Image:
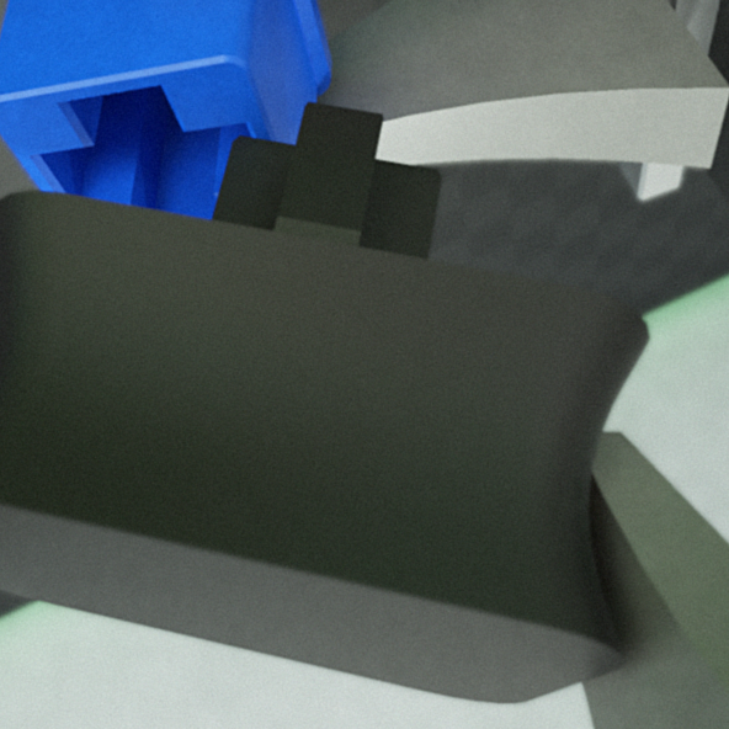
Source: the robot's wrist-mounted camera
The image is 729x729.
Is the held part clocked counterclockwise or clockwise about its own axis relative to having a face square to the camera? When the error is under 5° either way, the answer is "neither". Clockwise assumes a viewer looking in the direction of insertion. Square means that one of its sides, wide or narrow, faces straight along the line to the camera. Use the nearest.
neither

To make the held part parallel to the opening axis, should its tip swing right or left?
Left

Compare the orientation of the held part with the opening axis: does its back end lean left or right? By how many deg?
Left, 7°

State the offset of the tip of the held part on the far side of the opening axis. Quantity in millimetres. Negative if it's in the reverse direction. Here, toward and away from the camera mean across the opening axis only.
-6.3

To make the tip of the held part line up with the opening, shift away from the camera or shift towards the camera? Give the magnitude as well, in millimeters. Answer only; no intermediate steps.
Away, 6.3 mm

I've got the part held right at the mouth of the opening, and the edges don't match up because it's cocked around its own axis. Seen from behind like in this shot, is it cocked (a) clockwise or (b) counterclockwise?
a

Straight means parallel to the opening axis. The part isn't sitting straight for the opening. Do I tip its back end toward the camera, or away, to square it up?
Toward

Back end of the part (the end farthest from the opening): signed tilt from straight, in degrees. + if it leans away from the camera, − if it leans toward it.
3°

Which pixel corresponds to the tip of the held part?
[334, 173]

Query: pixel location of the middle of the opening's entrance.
[154, 175]

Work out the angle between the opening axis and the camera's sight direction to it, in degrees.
52°

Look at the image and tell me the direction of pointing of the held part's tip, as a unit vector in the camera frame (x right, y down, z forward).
[0.23, -0.91, 0.35]

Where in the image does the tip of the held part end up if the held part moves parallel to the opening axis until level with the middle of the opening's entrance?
[335, 150]

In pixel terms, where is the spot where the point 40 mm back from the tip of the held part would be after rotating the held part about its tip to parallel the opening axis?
[310, 586]

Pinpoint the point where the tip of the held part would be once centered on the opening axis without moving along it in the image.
[151, 197]
